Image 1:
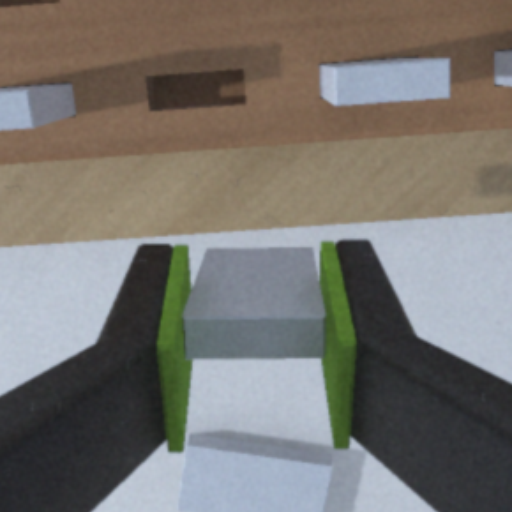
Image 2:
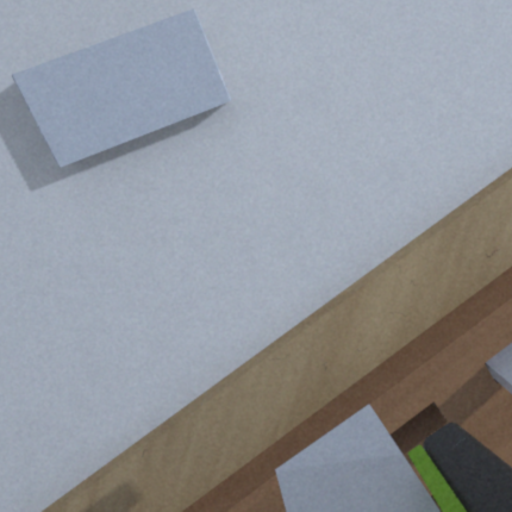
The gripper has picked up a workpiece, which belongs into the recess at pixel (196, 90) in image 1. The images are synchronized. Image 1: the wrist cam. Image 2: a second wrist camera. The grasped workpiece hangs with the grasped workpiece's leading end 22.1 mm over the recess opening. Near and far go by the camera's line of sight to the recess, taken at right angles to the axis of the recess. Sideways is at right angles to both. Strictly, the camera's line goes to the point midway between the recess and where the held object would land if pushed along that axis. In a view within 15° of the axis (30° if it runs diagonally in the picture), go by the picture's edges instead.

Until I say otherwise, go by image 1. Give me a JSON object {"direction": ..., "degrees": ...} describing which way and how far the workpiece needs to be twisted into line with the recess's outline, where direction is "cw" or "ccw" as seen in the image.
{"direction": "ccw", "degrees": 3}
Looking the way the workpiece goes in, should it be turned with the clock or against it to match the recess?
Against it
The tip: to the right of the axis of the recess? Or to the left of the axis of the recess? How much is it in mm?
Right, 11 mm
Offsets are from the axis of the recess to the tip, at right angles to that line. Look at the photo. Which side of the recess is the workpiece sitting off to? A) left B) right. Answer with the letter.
B
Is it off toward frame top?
No
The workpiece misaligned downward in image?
Yes
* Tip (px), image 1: (259, 263)
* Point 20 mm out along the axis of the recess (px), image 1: (185, 96)
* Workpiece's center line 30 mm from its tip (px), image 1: (254, 330)
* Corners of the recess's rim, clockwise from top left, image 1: (145, 76), (243, 68), (246, 104), (149, 111)
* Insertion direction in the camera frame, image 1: [0.01, -0.29, 0.96]
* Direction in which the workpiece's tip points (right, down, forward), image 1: [0.03, -0.29, 0.96]
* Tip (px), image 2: (331, 447)
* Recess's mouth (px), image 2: (407, 436)
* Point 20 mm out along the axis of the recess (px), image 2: (455, 508)
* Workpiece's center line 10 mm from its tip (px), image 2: (352, 495)
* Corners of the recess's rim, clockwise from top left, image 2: (366, 452), (433, 401), (447, 421), (381, 471)
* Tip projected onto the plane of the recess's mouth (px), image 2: (300, 375)
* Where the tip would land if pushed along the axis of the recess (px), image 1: (260, 232)
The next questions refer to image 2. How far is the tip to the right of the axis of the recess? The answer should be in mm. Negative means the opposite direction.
-12
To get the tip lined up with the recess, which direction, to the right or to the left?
Right
